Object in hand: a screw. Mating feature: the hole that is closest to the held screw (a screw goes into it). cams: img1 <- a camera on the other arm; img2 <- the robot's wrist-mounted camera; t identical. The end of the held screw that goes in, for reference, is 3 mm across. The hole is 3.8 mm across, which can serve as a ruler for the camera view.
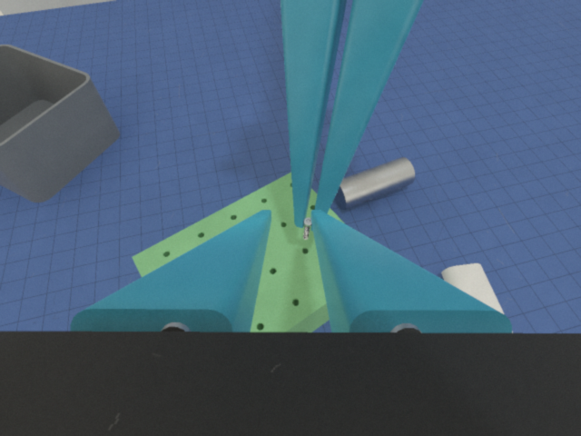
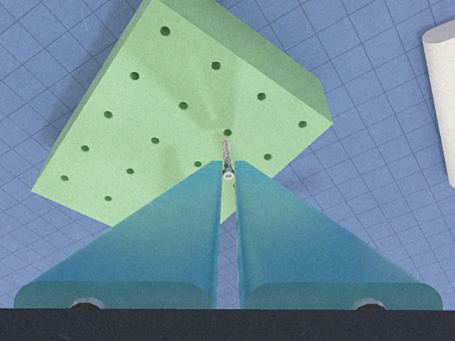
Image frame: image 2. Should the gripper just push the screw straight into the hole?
No. Tilt the screw's back end 4° left and 3° towards the camera, pivoting on its tip. Move the screw 0.8 mm right and 2.9 mm away from the camera. Then guide it straight in.

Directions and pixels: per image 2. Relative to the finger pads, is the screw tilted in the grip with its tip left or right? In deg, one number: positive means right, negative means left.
-4

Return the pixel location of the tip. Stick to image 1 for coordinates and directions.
(305, 237)

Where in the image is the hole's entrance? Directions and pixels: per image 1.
(305, 250)

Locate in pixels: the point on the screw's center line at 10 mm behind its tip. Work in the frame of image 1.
(306, 229)

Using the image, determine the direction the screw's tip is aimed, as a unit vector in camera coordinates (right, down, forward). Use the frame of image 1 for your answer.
[-0.03, 0.50, 0.87]

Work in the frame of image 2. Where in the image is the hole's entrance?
(227, 133)

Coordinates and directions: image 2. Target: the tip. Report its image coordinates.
(225, 142)

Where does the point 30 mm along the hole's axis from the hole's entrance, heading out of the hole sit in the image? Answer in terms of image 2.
(227, 179)

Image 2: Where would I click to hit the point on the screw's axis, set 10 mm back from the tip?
(227, 158)

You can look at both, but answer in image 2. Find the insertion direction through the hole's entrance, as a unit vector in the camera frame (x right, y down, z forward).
[0.00, -0.67, 0.75]

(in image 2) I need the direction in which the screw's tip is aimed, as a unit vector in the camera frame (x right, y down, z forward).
[-0.06, -0.71, 0.70]

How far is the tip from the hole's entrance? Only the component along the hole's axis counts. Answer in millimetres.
10.3 mm

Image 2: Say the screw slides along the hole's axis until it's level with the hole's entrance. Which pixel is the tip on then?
(225, 127)

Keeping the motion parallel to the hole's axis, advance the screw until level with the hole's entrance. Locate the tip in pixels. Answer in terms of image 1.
(305, 246)

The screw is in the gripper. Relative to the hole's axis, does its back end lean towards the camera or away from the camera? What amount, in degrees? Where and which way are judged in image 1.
4° towards

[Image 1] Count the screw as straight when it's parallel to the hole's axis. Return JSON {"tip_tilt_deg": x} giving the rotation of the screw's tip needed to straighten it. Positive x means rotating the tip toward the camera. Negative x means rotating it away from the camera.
{"tip_tilt_deg": 4}
